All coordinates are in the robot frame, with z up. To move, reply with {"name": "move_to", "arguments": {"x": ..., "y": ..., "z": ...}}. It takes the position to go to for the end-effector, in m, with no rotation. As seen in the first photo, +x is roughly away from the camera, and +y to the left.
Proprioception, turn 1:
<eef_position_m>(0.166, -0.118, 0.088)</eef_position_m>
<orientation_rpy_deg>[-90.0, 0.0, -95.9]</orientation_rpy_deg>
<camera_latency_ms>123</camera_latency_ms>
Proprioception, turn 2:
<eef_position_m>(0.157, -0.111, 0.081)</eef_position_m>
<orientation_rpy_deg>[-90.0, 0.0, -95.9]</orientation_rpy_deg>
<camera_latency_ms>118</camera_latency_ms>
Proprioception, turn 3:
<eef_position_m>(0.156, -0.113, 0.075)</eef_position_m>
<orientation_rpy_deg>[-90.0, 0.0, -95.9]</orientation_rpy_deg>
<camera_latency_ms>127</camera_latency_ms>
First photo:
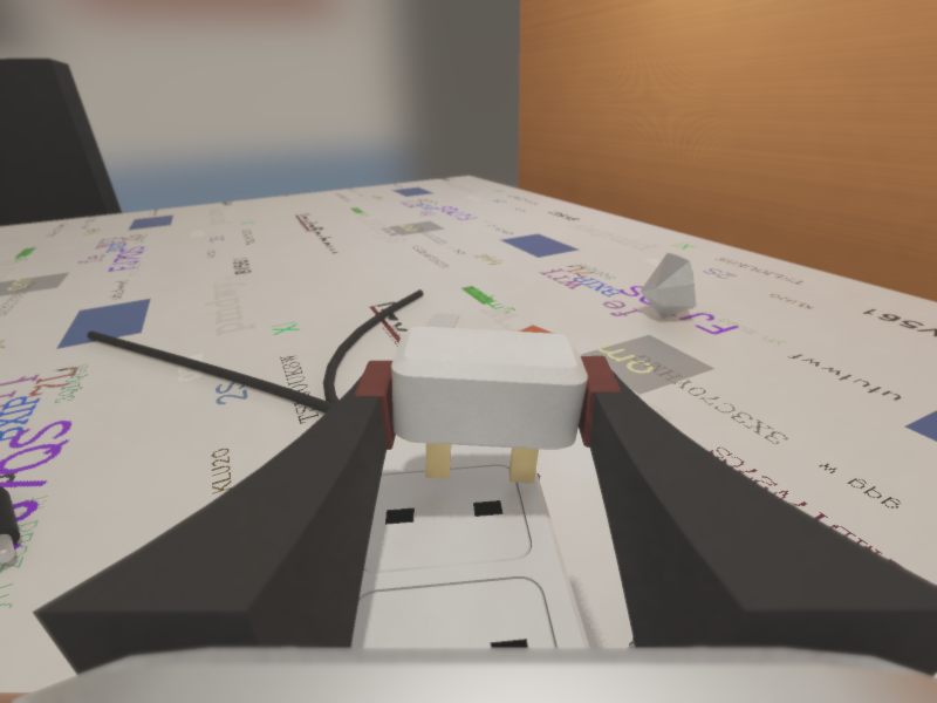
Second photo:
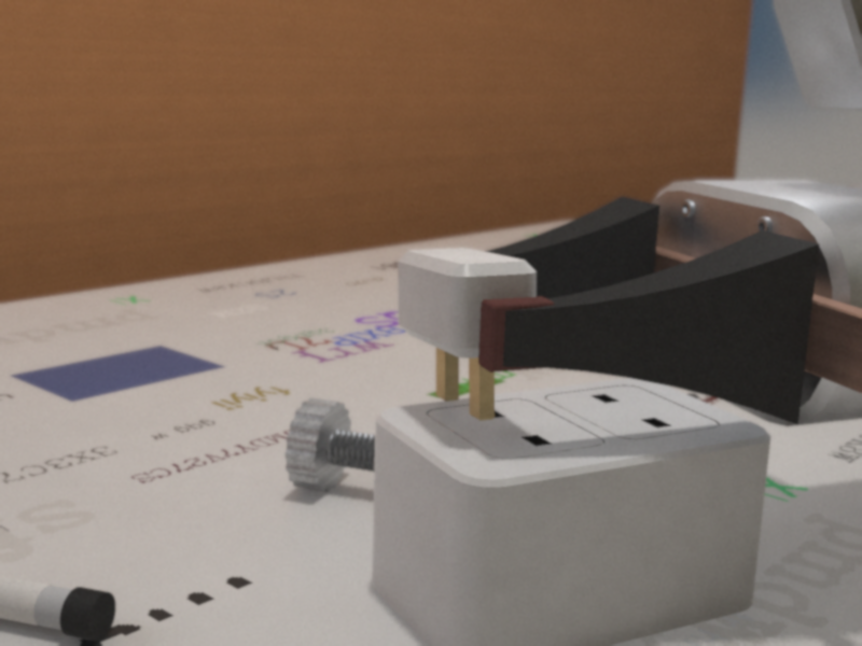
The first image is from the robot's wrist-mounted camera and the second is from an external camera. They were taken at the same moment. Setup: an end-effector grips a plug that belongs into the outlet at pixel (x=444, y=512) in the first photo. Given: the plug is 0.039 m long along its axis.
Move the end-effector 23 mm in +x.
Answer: {"name": "move_to", "arguments": {"x": 0.179, "y": -0.113, "z": 0.075}}

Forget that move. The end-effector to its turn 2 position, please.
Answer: {"name": "move_to", "arguments": {"x": 0.157, "y": -0.111, "z": 0.081}}

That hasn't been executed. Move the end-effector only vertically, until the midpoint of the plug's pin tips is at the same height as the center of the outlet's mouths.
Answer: {"name": "move_to", "arguments": {"x": 0.156, "y": -0.113, "z": 0.072}}

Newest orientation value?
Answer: [-90.0, 0.0, -95.9]
